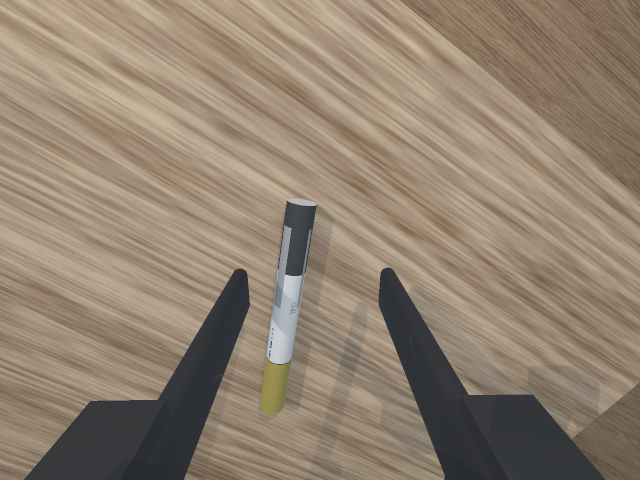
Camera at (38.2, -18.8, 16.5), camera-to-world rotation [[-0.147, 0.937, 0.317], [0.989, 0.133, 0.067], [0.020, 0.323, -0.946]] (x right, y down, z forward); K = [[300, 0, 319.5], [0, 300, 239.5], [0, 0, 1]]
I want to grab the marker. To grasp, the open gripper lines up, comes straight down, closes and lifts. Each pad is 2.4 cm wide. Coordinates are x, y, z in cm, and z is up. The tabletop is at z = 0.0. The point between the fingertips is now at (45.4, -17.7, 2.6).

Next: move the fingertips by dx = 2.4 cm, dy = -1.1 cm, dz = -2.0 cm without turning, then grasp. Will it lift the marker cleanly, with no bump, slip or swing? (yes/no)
yes

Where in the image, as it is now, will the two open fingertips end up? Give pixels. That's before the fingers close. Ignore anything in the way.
(234, 305) and (345, 304)

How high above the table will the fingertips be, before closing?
0.7 cm
